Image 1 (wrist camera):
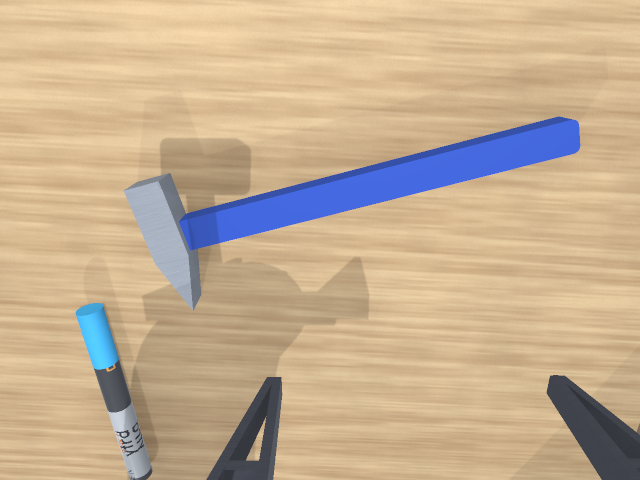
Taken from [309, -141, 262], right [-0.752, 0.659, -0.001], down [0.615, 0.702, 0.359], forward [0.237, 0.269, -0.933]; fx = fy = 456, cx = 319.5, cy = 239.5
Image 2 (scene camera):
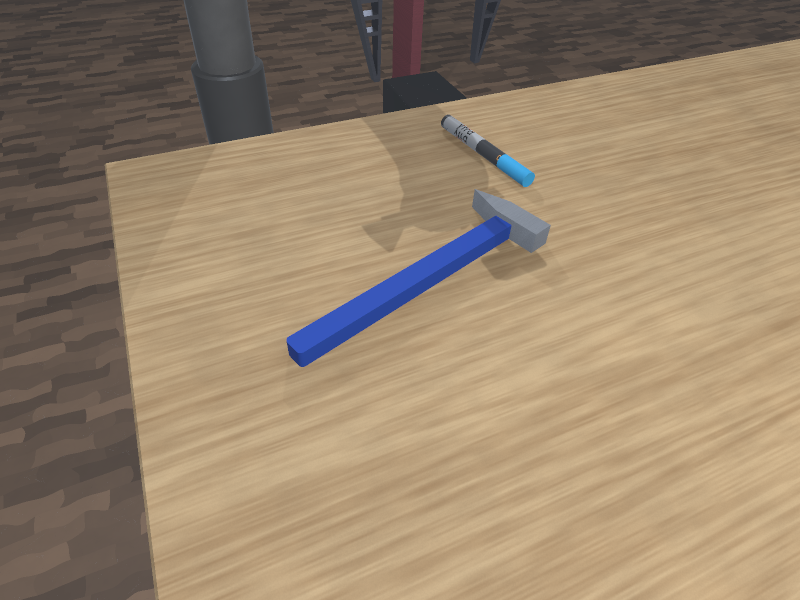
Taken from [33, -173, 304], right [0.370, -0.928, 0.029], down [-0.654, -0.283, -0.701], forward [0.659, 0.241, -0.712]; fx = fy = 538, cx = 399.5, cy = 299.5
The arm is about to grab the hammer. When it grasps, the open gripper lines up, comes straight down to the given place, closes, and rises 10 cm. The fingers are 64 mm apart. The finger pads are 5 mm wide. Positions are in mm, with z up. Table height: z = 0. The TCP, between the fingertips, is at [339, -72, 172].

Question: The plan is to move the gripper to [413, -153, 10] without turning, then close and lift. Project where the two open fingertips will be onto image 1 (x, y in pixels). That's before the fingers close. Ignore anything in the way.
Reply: [110, 178] and [223, 177]

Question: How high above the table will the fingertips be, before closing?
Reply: 10 mm

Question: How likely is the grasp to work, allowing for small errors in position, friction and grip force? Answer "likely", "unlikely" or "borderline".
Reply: borderline

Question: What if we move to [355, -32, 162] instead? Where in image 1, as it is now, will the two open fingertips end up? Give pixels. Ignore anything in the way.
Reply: [339, 474] and [557, 473]
